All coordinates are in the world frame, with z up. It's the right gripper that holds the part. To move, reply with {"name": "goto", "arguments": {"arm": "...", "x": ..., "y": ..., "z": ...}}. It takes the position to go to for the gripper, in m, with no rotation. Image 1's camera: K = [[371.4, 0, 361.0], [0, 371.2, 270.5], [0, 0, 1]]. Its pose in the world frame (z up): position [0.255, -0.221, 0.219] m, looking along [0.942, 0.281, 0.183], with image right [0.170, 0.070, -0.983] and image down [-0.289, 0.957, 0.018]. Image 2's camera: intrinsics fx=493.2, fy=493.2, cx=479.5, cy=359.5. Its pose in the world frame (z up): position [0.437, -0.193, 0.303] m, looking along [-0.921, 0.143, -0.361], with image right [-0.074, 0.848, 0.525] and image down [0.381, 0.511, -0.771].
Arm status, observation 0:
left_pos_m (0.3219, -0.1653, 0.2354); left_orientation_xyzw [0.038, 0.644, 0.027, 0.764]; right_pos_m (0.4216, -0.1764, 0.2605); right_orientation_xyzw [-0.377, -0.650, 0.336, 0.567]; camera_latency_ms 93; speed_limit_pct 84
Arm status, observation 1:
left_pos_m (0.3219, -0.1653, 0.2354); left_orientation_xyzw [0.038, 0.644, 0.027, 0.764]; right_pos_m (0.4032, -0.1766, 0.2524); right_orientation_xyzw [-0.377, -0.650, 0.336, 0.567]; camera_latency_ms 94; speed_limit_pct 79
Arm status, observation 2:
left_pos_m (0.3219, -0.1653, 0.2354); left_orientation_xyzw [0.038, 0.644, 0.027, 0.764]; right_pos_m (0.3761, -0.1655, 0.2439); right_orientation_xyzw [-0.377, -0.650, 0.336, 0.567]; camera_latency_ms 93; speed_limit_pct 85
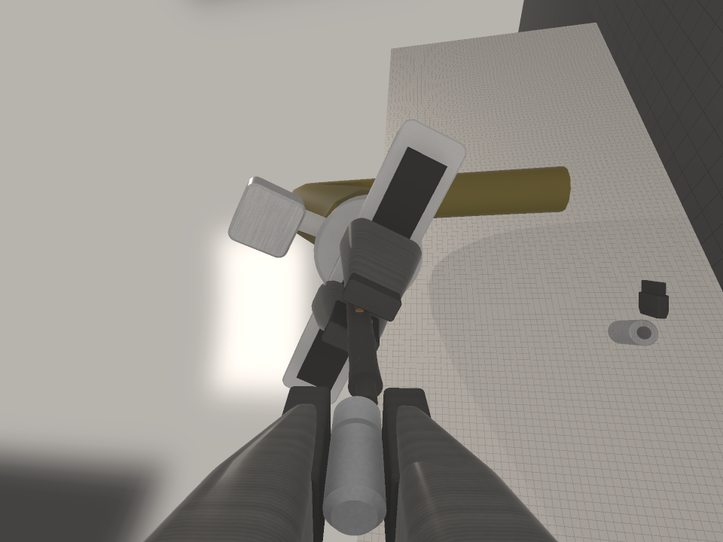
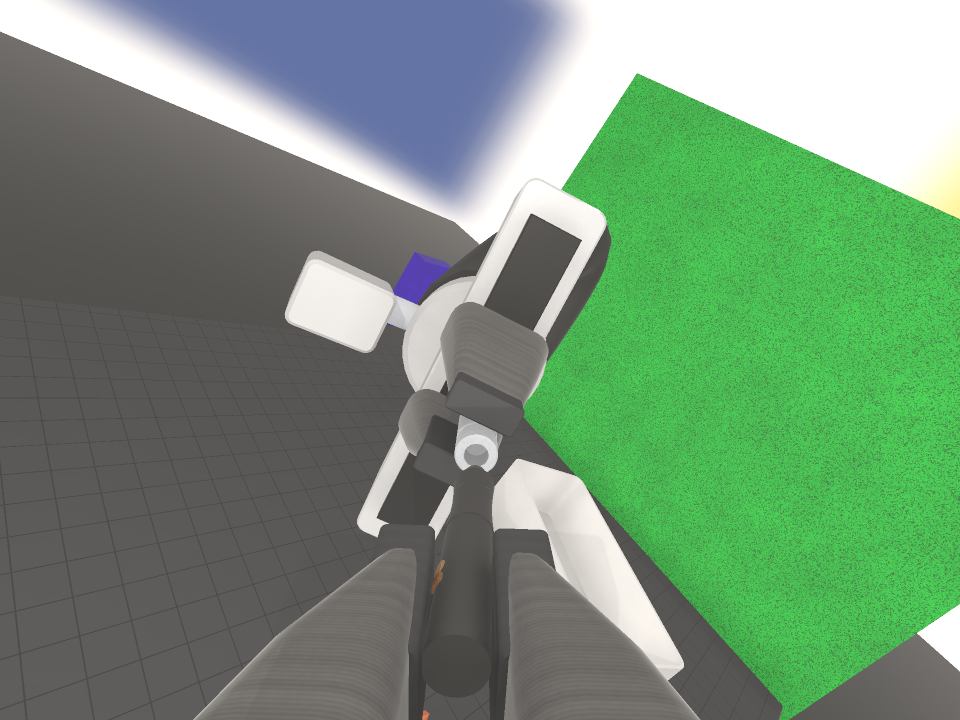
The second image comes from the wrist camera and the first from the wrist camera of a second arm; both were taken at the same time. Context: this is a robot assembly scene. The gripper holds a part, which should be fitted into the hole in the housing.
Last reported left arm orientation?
[0.038, 0.644, 0.027, 0.764]
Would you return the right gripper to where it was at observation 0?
{"name": "goto", "arguments": {"arm": "right", "x": 0.4216, "y": -0.1764, "z": 0.2605}}
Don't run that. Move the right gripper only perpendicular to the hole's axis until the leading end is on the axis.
{"name": "goto", "arguments": {"arm": "right", "x": 0.3757, "y": -0.1668, "z": 0.2462}}
